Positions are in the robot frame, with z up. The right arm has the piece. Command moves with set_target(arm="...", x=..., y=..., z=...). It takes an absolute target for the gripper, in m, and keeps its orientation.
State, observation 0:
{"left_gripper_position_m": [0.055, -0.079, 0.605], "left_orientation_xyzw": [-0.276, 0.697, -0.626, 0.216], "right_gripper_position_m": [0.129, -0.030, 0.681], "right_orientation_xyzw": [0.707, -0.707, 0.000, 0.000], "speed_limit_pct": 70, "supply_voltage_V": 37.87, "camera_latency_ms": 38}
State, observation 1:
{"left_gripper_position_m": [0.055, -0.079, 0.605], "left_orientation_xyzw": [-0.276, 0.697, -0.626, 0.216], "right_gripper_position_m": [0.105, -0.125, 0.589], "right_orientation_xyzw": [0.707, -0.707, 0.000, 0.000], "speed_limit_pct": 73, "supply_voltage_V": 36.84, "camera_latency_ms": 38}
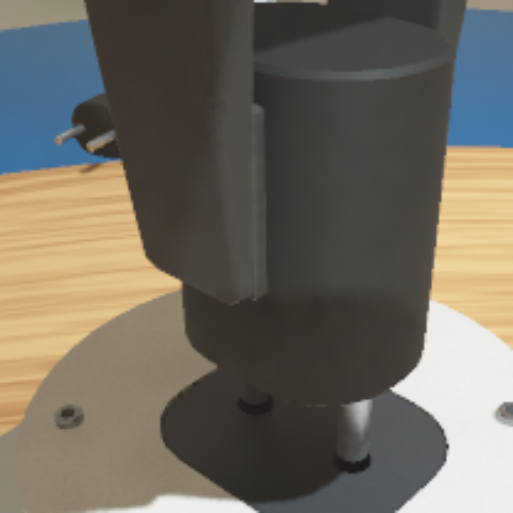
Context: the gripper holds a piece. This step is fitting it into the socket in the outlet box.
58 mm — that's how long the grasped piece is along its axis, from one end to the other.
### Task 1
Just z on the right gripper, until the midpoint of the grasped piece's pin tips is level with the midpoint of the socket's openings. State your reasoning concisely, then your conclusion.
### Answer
Now at [0.105, -0.125, 0.589]
Move by [0.000, 0.000, -0.001]
x: 0.105 + 0.000 = 0.105
y: -0.125 + 0.000 = -0.125
z: 0.589 - 0.001 = 0.588
Final answer: set_target(arm="right", x=0.105, y=-0.125, z=0.588)

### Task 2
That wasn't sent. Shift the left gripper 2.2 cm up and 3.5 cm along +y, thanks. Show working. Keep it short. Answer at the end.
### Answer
Now at [0.055, -0.079, 0.605]
Move by [0.000, 0.035, 0.022]
x: 0.055 + 0.000 = 0.055
y: -0.079 + 0.035 = -0.044
z: 0.605 + 0.022 = 0.627
Final answer: set_target(arm="left", x=0.055, y=-0.044, z=0.627)
